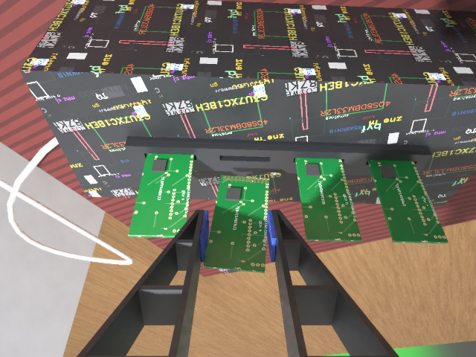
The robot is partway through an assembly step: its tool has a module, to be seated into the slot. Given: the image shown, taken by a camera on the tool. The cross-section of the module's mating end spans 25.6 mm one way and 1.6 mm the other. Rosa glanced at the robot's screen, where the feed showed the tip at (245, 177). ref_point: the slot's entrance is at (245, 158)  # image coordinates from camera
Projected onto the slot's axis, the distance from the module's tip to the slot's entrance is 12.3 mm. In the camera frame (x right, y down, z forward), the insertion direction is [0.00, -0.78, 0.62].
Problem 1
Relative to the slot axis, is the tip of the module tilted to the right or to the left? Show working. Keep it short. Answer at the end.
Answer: Tip at (245, 177)
50 mm back along its center line: (235, 258)
If it were straight, that would be at (246, 266)
The difference has a component of 10.9 px to the left
At about 2.31 px/mm, that's 10.9 / 2.31 = 4.7 mm
Its back end leans asin(4.7 / 50) = 5° that way, so its tip points to the right
Answer: Right

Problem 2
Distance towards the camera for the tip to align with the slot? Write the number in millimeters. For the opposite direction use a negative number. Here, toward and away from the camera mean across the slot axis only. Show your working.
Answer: Tip at (245, 177), slot at (245, 158)
Gap along the axis ≈ 12.3 mm
Pushed straight in, it lands at (245, 160)
Its miss has a component of 1.7 px further from the camera
Scale that way ≈ 1.21 px/mm
Offset = 1.7 / 1.21 = 1.4 mm
Answer: 1.4

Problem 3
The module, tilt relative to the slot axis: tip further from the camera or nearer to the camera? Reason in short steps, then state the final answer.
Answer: If it were straight, the module would be seen about 51° from end-on
It's seen about 44° from end-on
Its back end leans 51 - 44 = 7° nearer to the camera, so its tip points further from the camera
Answer: Further
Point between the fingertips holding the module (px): (238, 220)
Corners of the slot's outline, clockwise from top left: (219, 155), (270, 157), (270, 161), (219, 160)
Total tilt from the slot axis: 9°
